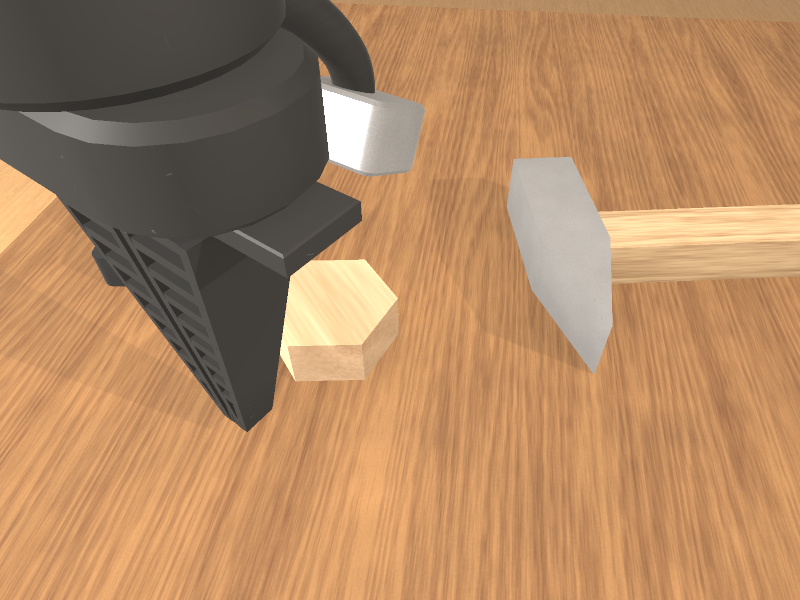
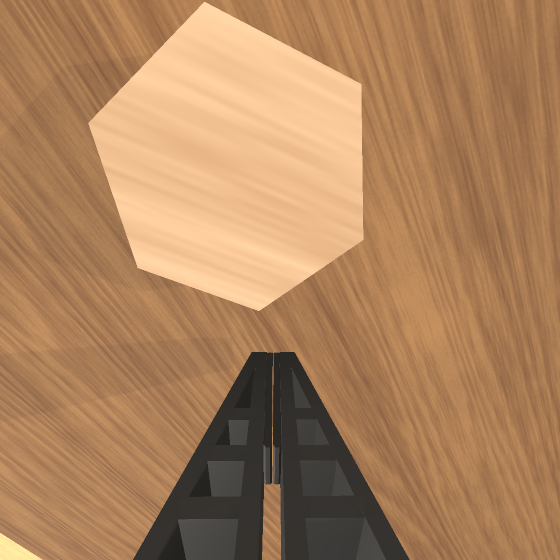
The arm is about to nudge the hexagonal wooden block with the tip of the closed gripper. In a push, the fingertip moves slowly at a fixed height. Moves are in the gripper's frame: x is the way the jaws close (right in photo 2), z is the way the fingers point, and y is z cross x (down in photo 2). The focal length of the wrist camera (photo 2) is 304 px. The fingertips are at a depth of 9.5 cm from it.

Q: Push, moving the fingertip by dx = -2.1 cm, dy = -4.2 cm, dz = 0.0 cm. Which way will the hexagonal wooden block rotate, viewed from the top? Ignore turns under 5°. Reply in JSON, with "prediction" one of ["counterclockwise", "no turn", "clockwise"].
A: {"prediction": "clockwise"}
